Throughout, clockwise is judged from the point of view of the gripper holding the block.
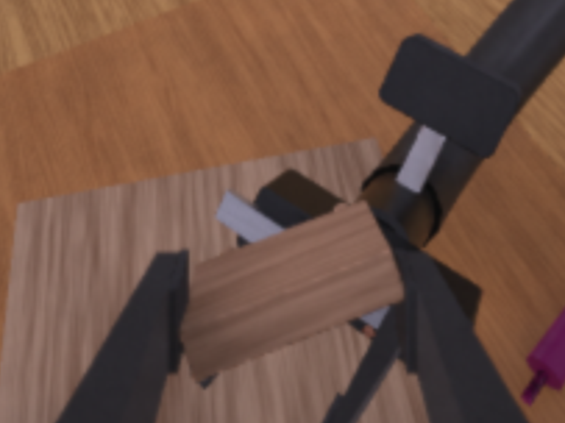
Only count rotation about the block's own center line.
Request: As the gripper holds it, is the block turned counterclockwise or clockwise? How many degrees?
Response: counterclockwise, 20 degrees

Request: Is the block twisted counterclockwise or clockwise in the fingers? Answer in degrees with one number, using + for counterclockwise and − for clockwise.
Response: 20

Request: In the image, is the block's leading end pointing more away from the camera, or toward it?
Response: away
